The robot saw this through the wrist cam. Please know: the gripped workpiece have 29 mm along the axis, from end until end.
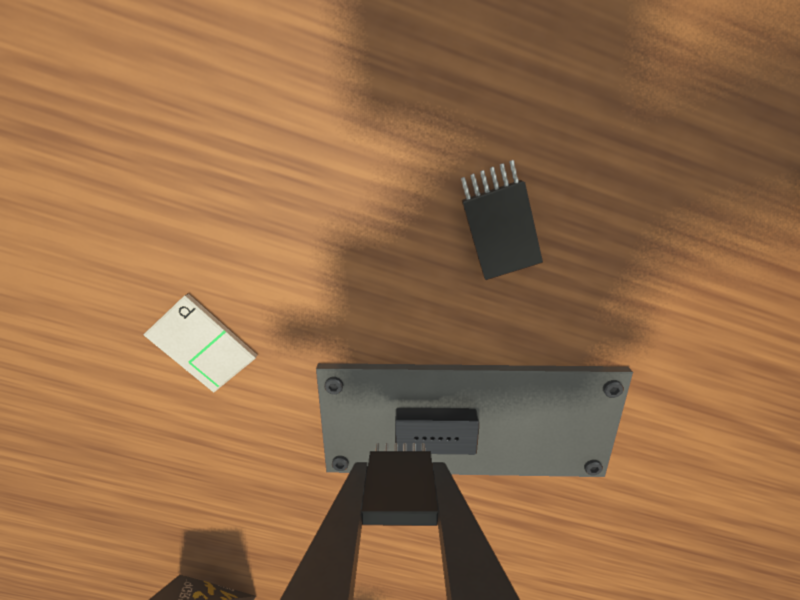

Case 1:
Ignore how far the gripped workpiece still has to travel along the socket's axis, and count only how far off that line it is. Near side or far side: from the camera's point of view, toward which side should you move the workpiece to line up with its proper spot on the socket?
Far side
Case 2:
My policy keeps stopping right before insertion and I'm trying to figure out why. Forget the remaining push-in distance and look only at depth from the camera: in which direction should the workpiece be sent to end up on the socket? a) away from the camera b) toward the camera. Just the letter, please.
a
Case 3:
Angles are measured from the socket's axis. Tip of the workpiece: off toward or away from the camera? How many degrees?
Away, 12°
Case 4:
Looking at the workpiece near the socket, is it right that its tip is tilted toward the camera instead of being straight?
No
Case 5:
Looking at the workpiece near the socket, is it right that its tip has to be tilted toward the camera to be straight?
Yes
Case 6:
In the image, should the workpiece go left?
No
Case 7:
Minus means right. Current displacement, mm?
10.8 mm
